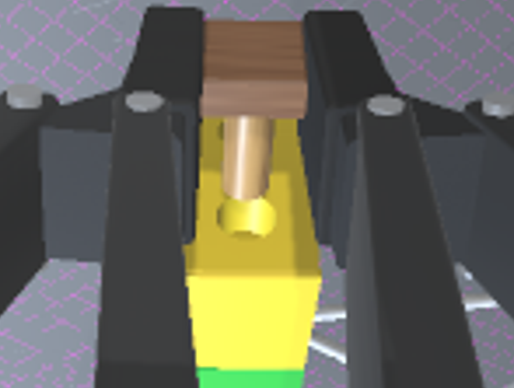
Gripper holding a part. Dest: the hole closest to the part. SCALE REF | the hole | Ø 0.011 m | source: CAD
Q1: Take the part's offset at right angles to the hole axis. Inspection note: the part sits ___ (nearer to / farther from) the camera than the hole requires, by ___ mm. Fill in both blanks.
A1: Farther from, 5.6 mm

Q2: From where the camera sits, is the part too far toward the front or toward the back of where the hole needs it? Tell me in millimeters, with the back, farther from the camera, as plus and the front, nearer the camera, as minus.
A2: +5.6 mm
